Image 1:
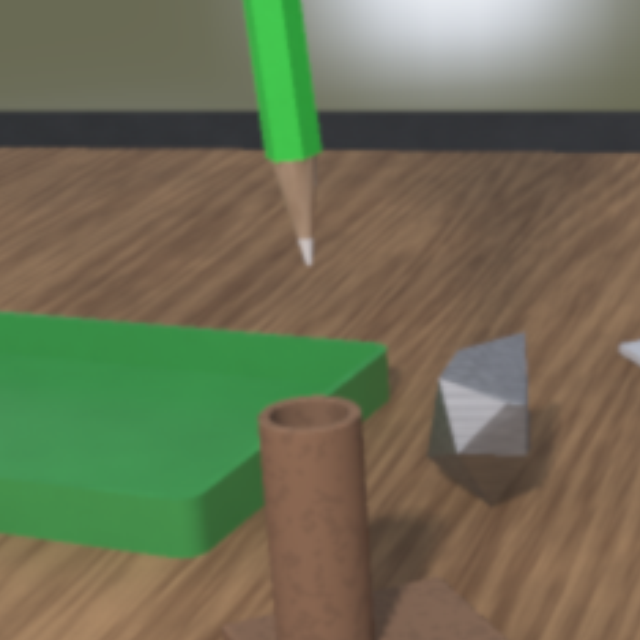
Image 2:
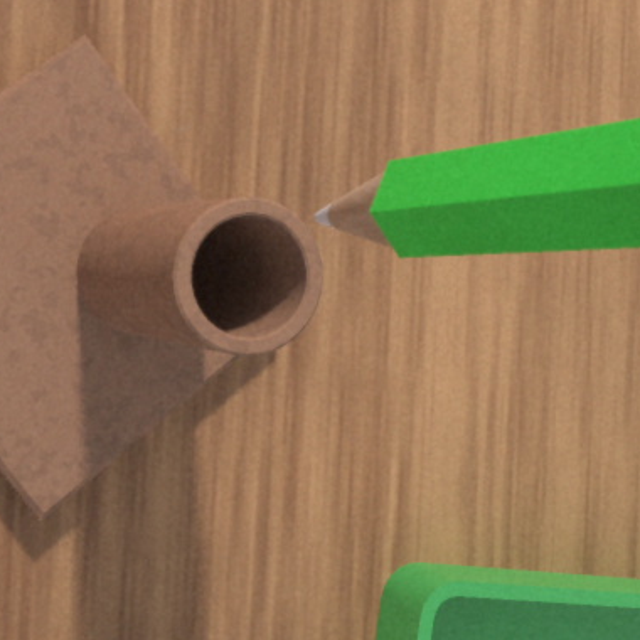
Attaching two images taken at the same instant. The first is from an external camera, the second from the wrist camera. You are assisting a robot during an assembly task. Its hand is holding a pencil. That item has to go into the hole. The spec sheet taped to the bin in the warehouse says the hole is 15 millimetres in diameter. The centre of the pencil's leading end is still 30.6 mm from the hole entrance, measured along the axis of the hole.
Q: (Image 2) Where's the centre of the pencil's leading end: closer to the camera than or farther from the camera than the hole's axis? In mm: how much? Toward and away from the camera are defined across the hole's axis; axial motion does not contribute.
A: 4.1 mm closer
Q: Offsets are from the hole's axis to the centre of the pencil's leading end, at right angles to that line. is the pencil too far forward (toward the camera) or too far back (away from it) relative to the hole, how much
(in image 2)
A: too far forward, 4.1 mm
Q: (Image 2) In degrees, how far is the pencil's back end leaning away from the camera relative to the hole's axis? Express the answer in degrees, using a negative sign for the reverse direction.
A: 4
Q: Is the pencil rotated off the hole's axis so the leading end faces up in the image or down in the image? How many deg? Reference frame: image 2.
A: 2° down
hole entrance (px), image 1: [309, 412]
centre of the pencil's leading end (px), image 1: [309, 264]
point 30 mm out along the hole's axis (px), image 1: [298, 257]
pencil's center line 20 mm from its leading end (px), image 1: [293, 152]
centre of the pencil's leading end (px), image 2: [318, 217]
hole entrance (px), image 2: [250, 276]
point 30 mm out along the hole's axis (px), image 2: [352, 281]
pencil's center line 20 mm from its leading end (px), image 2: [420, 206]
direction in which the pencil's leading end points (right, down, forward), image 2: [-0.47, 0.05, 0.88]
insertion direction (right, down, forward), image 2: [-0.41, 0.02, 0.91]
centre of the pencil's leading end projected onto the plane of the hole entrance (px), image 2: [219, 222]
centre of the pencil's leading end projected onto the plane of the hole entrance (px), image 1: [320, 426]
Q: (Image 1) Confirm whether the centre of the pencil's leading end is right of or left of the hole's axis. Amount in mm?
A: 1.9 mm right
